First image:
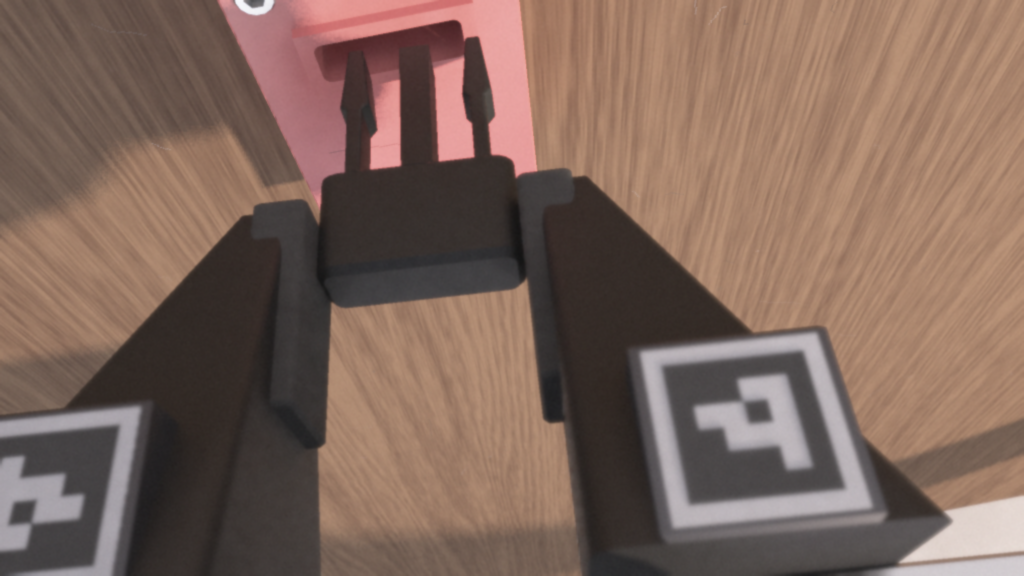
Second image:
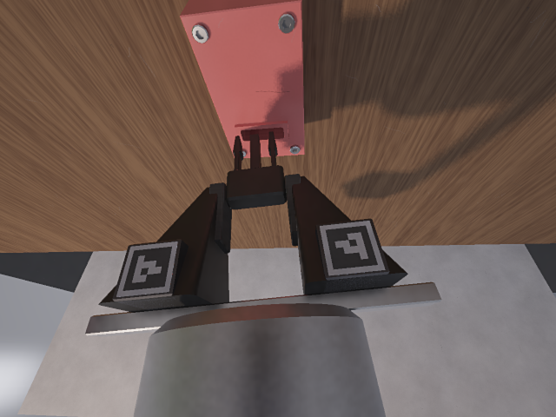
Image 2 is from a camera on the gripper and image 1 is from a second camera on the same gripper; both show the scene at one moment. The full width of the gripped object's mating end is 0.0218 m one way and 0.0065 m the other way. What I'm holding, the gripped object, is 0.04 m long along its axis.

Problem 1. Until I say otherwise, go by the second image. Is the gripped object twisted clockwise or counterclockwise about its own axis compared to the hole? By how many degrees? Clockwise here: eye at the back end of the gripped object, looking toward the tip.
Clockwise, 1°
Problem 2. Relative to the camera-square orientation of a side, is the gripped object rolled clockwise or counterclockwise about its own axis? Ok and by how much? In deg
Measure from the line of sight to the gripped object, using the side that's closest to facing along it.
Counterclockwise, 9°
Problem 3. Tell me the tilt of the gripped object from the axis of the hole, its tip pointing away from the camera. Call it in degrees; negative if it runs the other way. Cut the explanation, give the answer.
1
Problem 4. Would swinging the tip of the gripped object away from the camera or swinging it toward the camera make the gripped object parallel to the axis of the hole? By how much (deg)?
Toward, 1°
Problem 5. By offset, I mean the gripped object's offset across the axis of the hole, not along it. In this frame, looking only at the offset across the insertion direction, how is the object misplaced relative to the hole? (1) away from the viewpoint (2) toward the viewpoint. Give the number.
1
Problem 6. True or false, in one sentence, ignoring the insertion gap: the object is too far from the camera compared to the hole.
True, it is too far from the camera.
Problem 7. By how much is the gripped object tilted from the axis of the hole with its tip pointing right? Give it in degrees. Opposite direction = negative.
-5
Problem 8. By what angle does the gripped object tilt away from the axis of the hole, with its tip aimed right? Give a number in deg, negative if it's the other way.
-5
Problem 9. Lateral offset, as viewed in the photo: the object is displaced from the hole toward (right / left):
Left
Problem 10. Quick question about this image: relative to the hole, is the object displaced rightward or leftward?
It's displaced leftward.
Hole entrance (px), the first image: (391,51)
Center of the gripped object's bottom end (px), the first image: (417,60)
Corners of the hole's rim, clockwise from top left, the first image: (311,47), (460,17), (467,55), (325,83)
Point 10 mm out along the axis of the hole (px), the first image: (397,97)
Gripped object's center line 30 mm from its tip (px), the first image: (422,219)
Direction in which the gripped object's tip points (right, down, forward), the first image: [-0.08, -0.84, 0.53]
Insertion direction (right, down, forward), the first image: [-0.17, -0.83, 0.53]
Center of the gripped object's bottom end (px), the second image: (255,138)
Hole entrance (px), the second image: (262,134)
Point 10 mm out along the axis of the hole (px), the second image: (261,148)
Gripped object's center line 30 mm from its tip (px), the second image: (256,184)
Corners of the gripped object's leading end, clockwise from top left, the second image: (235,136), (273,131), (274,141), (238,145)
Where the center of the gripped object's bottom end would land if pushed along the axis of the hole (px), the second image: (255,134)
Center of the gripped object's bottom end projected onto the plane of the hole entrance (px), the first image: (415,47)
